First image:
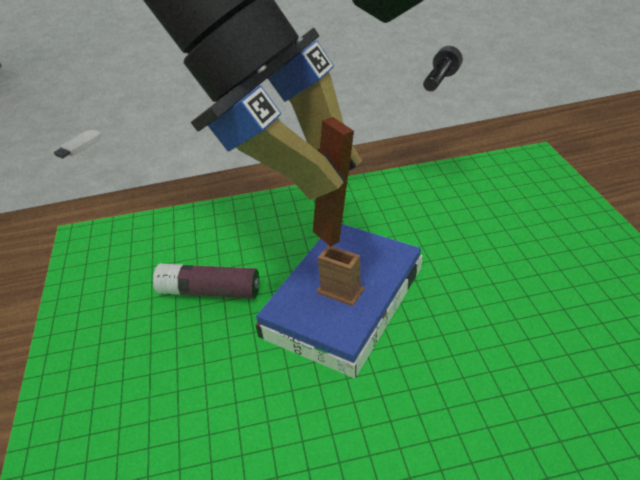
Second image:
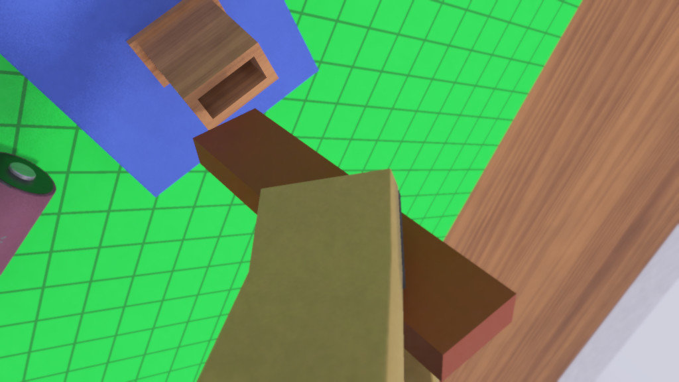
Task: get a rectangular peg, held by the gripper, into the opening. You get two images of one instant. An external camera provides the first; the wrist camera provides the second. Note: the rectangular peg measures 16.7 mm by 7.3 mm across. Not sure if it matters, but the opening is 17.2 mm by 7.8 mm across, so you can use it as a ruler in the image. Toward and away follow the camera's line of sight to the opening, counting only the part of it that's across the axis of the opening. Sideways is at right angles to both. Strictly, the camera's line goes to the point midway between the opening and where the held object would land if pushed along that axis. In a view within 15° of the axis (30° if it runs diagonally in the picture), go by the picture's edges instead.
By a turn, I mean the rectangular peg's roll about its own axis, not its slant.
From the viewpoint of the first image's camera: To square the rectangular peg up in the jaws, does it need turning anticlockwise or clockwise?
anticlockwise
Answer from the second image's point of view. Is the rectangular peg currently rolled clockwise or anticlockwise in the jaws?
clockwise
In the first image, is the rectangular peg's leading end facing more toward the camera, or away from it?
away
